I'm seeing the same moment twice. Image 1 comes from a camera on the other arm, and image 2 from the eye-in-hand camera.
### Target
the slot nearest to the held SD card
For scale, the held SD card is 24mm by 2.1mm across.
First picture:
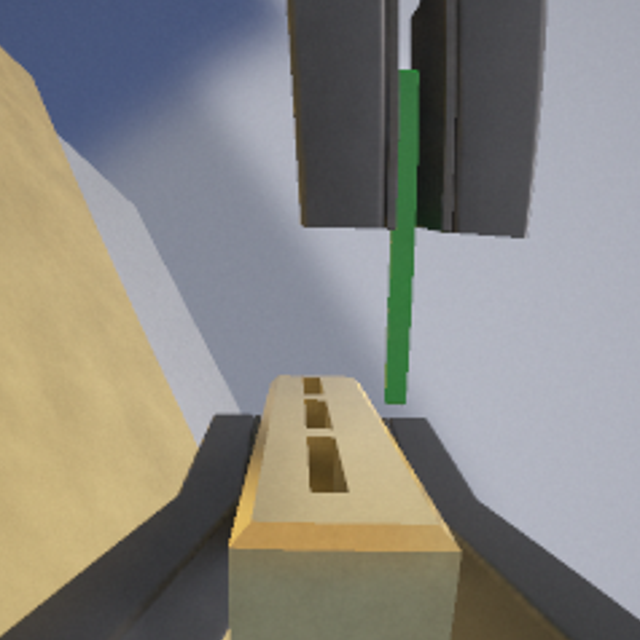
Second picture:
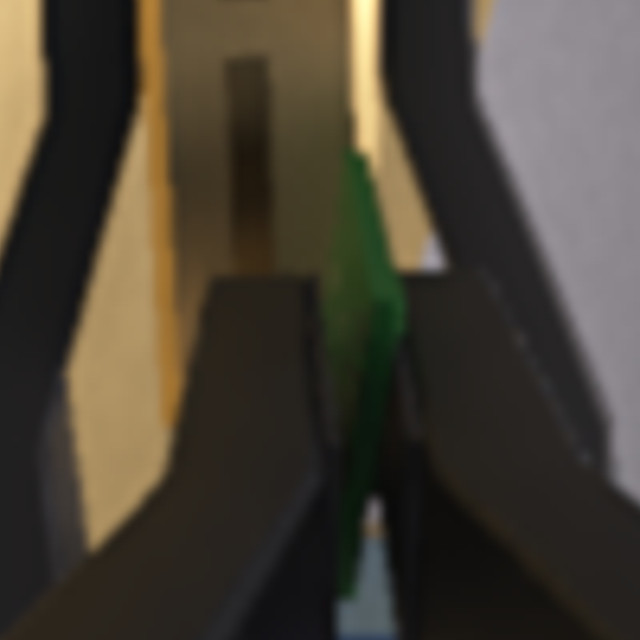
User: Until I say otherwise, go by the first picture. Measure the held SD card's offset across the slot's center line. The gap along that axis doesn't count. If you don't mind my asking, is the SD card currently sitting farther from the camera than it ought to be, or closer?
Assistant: closer
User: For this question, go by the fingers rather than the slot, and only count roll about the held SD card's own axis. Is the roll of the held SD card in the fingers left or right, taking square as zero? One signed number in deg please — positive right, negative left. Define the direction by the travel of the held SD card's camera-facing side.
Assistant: -7.6
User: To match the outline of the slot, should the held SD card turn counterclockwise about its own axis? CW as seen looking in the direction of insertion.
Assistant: Yes
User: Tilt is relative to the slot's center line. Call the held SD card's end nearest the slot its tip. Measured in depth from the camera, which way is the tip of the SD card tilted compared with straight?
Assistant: Away from the camera
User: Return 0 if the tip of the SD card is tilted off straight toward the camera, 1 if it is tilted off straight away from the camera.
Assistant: 1
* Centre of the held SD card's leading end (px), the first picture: (394, 374)
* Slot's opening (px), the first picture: (324, 460)
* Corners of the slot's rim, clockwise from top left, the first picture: (306, 436), (335, 437), (349, 493), (310, 492)
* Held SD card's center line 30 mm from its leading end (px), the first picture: (403, 109)
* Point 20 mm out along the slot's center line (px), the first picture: (329, 299)
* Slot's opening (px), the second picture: (251, 194)
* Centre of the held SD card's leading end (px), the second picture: (339, 279)
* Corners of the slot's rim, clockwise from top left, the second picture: (224, 56), (269, 54), (278, 326), (234, 328)
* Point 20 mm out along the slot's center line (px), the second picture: (253, 246)
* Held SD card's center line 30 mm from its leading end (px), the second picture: (362, 444)
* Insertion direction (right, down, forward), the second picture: [-0.01, -0.33, 0.94]
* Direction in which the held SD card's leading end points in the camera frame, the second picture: [-0.01, -0.44, 0.90]
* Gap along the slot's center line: 11.8 mm
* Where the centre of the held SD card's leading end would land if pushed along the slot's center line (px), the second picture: (331, 246)
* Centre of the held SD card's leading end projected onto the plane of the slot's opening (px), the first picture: (388, 473)
